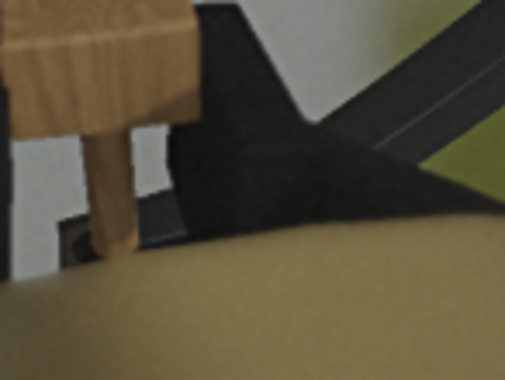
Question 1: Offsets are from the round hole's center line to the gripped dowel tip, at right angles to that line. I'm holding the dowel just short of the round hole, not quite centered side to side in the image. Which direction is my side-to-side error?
Rightward.
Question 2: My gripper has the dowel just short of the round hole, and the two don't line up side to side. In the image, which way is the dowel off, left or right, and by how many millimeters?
Right, 2.2 mm
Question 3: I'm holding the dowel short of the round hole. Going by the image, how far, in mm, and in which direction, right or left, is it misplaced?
2.2 mm, right
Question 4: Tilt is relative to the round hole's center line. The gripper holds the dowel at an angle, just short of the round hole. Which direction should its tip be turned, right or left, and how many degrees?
Left, 4.2 degrees
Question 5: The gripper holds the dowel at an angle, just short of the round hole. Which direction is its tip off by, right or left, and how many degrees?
Right, 4.2 degrees
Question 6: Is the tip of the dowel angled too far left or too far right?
Too far right
